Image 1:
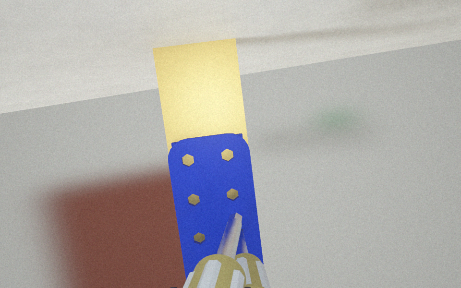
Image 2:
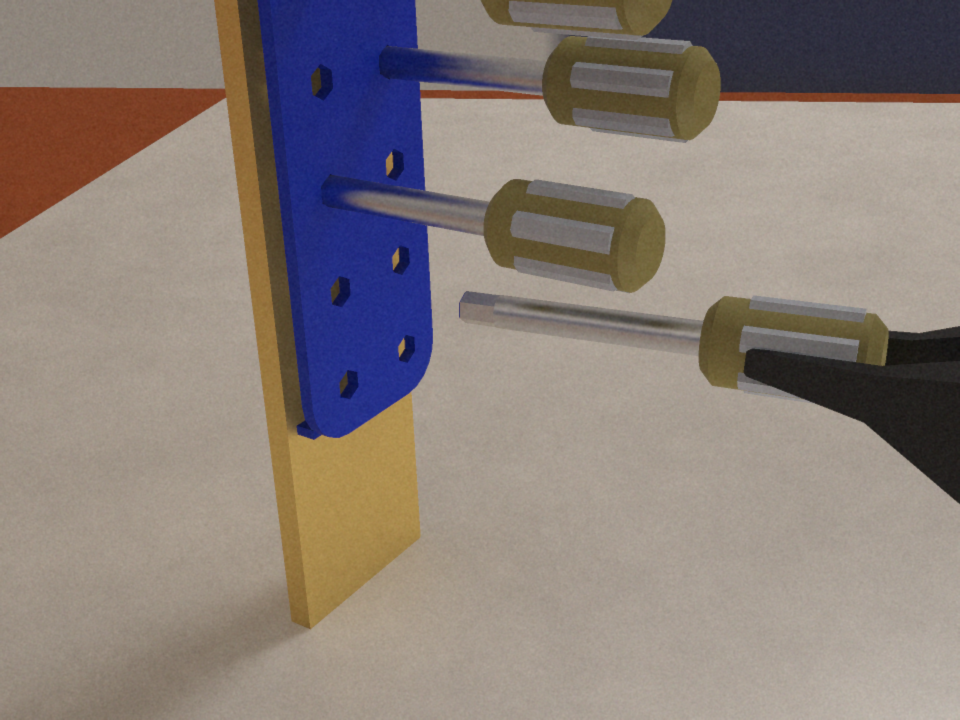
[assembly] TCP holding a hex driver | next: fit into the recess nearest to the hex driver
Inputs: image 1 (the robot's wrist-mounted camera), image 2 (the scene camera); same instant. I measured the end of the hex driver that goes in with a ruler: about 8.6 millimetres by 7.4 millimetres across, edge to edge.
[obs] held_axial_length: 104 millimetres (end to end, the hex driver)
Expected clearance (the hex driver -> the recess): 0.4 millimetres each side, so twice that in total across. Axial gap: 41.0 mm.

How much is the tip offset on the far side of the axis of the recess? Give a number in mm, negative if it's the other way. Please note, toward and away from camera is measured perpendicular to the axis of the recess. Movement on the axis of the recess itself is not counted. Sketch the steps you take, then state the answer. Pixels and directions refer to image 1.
Image 1: tip at (235, 218), recess at (232, 194)
Image 2: tip at (464, 306), recess at (340, 291)
Let g be the gap along the axis, d the offset away from image 1's camera, and s the offset to the right in image 1
s ≈ -0.9 mm
In image 1 it looks 14.3 mm out along the axis: 0.27 g + 0.96 d + 0.01 s = 14.3
In image 2 it looks 31.8 mm out along the axis: 0.79 g - 0.32 d - 0.52 s = 31.8
Solving: g = 41.0 mm, d = 3.4 mm
=> 3.4
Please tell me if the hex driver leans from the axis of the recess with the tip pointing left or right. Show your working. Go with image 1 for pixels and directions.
Tip at (235, 218)
50 mm back along its center line: (224, 259)
If it were straight, that would be at (243, 256)
The difference has a component of 18.5 px left
At about 2.24 px/mm, that's 18.5 / 2.24 = 8.3 mm
Its tail end leans asin(8.3 / 50) = 10° that way, so its tip points right
=> Right
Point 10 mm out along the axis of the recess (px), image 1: (233, 198)
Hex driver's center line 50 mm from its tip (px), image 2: (651, 331)
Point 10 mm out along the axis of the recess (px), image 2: (369, 298)
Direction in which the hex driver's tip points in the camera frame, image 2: [-0.92, -0.14, 0.38]
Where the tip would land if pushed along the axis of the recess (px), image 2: (341, 278)
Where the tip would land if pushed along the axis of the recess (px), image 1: (232, 199)
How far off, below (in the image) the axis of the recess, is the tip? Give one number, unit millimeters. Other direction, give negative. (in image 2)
-3.5
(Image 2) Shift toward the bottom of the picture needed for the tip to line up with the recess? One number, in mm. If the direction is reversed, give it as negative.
3.5
